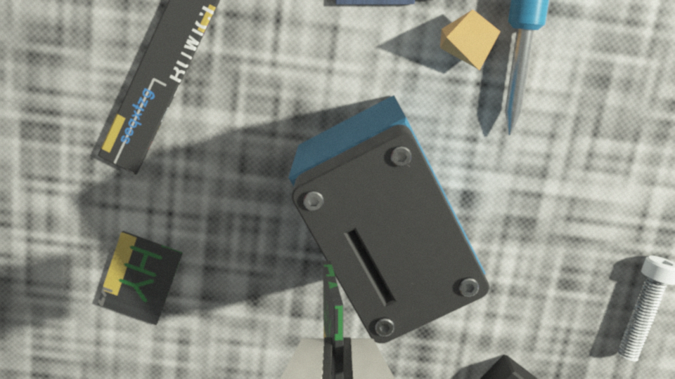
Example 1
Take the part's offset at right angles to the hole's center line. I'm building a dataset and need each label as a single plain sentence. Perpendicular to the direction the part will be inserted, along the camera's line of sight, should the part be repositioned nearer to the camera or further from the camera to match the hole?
It should be repositioned nearer to the camera.

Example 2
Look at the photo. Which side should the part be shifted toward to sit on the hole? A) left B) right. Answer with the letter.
B

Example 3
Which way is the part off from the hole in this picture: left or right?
left

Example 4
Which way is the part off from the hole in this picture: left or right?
left

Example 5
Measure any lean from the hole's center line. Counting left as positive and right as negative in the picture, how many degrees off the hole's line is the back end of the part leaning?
-6°

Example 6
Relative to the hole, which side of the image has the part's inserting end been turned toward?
Left

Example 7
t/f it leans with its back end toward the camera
true

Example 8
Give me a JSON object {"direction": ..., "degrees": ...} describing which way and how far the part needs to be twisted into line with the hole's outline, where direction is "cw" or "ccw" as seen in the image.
{"direction": "ccw", "degrees": 28}

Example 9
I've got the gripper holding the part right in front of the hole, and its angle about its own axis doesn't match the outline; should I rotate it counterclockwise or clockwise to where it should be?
Rotate it 28° counterclockwise.

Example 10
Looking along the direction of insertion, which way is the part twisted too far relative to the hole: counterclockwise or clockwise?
clockwise
